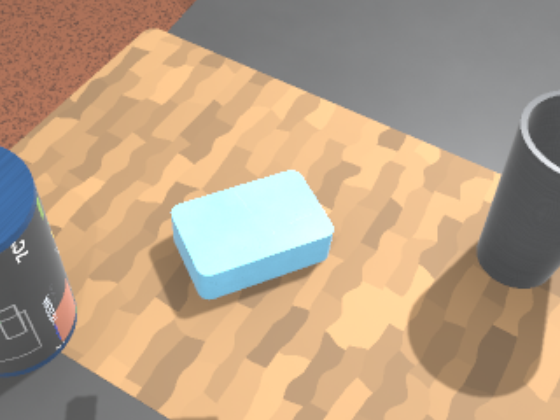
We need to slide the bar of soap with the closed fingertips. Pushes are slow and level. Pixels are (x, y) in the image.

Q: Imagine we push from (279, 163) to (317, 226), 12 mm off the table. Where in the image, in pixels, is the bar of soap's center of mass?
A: (251, 233)

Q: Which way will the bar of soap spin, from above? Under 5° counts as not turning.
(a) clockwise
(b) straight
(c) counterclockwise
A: a
